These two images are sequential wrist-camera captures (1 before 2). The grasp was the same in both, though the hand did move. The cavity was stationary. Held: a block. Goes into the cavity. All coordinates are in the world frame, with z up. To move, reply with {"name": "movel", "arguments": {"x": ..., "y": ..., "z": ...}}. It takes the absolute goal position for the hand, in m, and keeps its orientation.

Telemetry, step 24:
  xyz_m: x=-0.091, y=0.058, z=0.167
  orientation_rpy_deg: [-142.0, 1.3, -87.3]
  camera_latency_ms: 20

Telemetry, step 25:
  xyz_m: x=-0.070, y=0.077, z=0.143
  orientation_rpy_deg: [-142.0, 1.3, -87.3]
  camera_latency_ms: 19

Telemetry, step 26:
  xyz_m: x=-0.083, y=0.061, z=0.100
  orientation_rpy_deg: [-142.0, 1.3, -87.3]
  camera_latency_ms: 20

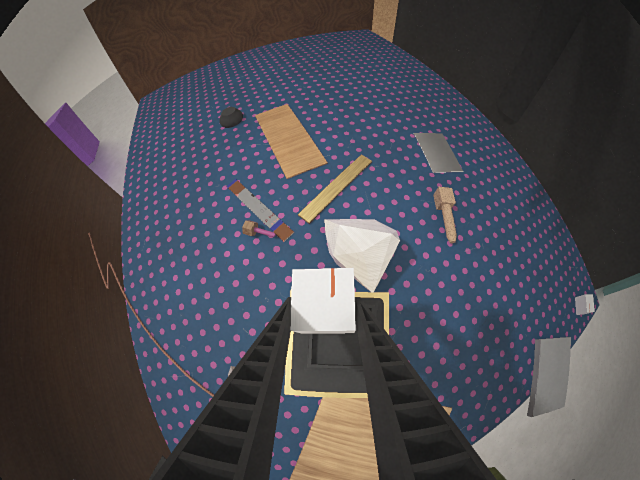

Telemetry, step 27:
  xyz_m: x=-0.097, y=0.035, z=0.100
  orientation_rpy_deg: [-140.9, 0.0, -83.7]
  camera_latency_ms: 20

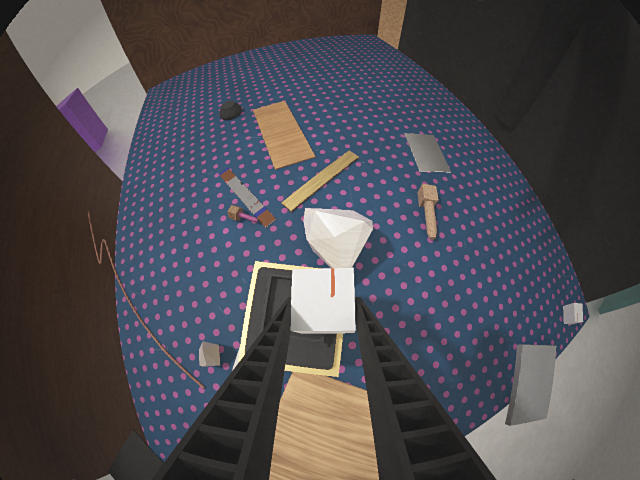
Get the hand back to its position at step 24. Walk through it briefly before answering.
Now at x=-0.097, y=0.035, z=0.100
Move by x=0.006, y=0.023, z=0.067
x: -0.097 + 0.006 = -0.091
y: 0.035 + 0.023 = 0.058
z: 0.100 + 0.067 = 0.167
Final answer: {"name": "movel", "arguments": {"x": -0.091, "y": 0.058, "z": 0.167}}

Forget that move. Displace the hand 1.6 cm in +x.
{"name": "movel", "arguments": {"x": -0.081, "y": 0.035, "z": 0.100}}
